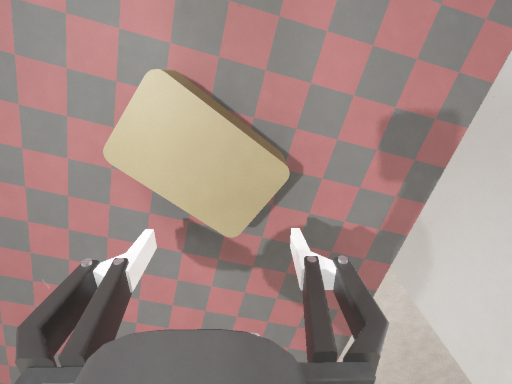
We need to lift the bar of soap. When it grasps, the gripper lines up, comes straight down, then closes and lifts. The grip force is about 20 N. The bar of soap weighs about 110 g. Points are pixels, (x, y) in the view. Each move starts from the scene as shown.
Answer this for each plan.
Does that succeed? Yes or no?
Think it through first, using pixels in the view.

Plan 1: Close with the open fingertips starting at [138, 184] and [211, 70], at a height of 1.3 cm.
Way in: clear.
The fingers overlap it by 1.3 cm from their tips.
Width at the pads: 5.8 cm
Once gripped, the pads press on it head-on.
Weight: about 110 g
Center of mass: [202, 157], 2.2 cm horizontally from the middle of where it's gripped
The pads can hold that.
Answer: Yes

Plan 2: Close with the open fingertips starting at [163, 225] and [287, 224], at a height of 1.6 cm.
Way in: clear.
The fingers overlap it by 1.1 cm from their tips.
They meet a corner or a slope.
That's too steep for friction to hold.
Answer: No
